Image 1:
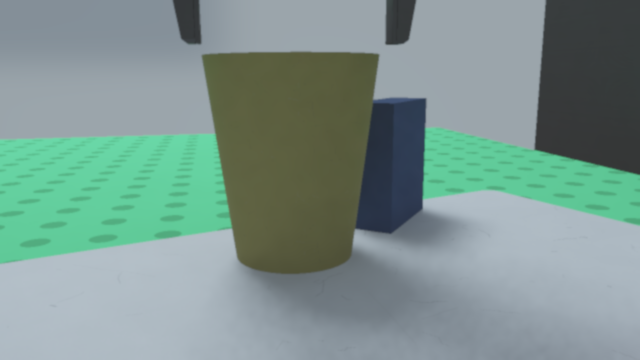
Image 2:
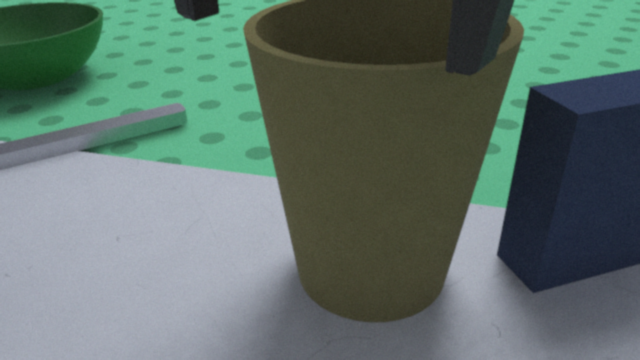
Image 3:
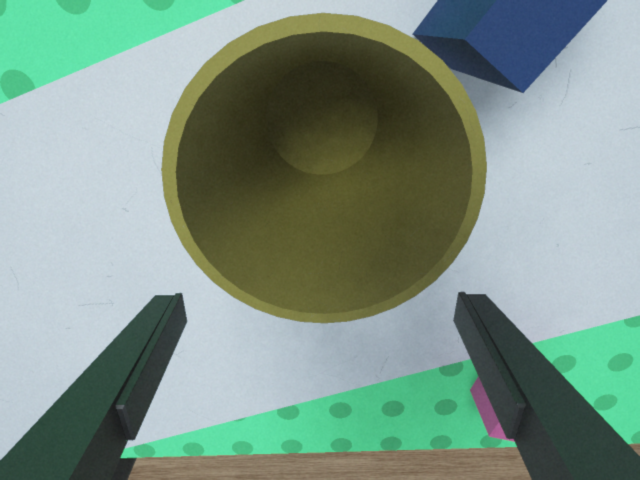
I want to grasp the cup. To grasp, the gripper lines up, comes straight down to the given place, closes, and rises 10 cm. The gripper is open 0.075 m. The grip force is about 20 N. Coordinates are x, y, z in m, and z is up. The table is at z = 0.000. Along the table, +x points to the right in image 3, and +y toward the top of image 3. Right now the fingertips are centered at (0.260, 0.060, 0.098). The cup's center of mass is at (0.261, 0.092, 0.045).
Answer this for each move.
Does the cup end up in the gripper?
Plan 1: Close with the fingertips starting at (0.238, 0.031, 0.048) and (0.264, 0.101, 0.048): Yes
